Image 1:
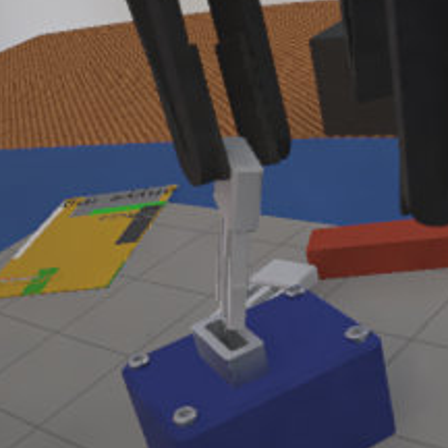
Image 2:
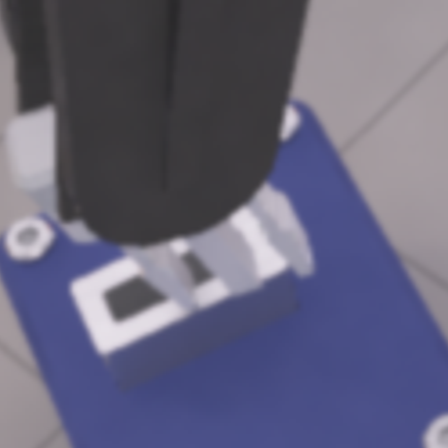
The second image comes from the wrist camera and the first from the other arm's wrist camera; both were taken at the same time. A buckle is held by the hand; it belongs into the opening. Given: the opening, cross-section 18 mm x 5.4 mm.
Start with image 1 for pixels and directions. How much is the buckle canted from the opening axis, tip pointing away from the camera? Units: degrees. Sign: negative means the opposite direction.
+5.5

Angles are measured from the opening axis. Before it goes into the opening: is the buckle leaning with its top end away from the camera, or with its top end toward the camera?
toward

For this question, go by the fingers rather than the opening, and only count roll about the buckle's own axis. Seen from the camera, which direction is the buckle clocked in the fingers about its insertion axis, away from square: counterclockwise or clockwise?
clockwise

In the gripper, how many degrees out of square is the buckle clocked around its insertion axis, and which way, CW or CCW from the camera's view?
12.2° CW

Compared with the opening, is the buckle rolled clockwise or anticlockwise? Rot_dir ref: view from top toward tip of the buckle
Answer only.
Clockwise

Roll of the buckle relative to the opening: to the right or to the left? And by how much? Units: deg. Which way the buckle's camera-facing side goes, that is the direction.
Left, 13.8°

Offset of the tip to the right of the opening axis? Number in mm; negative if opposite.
+2

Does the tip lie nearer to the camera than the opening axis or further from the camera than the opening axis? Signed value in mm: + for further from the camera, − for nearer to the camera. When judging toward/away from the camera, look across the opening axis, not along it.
+8

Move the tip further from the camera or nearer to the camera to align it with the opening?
Nearer

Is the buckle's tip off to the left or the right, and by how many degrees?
The left, 14.7°

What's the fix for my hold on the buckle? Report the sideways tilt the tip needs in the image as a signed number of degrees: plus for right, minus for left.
14.7°

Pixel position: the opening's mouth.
(226, 334)

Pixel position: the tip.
(229, 313)

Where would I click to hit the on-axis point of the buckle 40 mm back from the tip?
(237, 175)

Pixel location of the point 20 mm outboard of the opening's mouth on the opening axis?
(208, 267)

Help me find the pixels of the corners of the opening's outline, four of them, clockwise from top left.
(203, 325), (220, 318), (250, 343), (231, 352)

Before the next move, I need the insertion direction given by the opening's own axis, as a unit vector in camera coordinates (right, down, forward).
[0.13, 0.87, 0.48]

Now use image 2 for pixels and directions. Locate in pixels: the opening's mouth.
(177, 275)

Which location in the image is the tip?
(244, 273)

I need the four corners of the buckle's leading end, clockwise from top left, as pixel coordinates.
(176, 274), (305, 234), (314, 272), (184, 312)

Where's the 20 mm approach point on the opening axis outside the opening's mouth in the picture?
(134, 173)

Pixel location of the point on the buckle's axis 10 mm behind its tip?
(220, 245)

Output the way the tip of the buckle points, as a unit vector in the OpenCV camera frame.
[0.35, 0.22, 0.91]

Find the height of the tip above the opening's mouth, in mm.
2 mm

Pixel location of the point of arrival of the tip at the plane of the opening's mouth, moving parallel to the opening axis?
(247, 280)

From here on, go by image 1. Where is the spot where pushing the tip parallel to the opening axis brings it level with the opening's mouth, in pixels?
(231, 317)

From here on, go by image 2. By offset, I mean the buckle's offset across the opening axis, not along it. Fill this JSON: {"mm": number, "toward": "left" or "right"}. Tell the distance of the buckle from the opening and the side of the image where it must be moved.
{"mm": 7, "toward": "left"}

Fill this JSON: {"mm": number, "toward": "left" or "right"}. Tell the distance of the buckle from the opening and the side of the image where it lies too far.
{"mm": 7, "toward": "right"}
